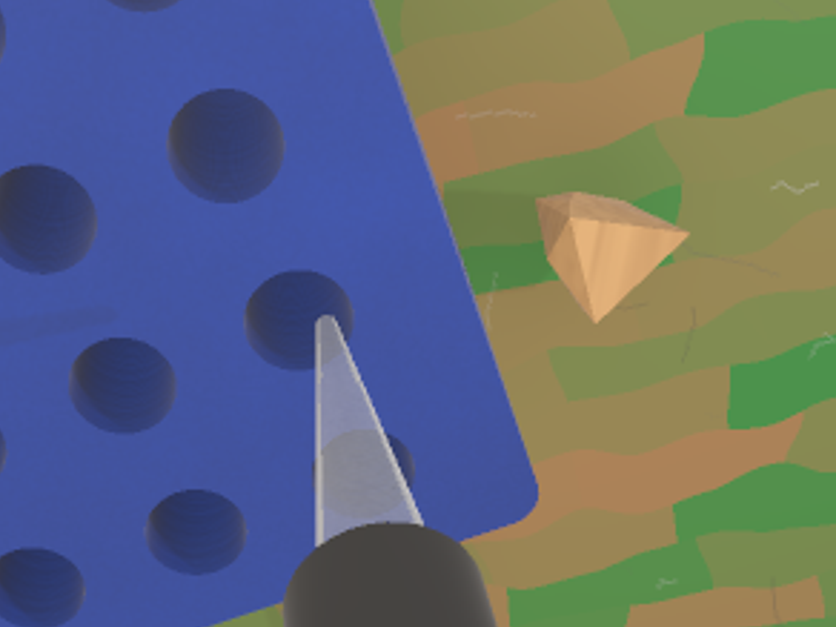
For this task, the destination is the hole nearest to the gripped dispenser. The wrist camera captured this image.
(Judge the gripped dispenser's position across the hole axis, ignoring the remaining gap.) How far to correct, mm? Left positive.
3.1 mm
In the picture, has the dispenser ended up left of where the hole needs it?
No
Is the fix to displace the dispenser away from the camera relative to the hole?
Yes
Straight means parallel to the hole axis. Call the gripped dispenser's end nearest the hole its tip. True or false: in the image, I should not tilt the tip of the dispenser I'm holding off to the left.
True
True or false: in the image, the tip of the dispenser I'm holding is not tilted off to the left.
False
